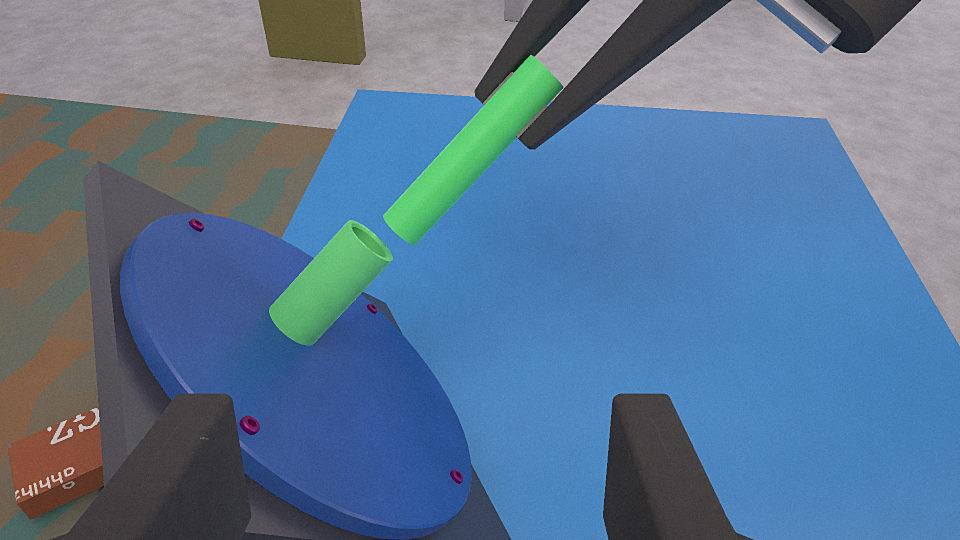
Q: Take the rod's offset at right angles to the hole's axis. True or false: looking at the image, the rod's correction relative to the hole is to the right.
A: False

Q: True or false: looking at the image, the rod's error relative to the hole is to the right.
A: True

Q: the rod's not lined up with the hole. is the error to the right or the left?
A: to the right
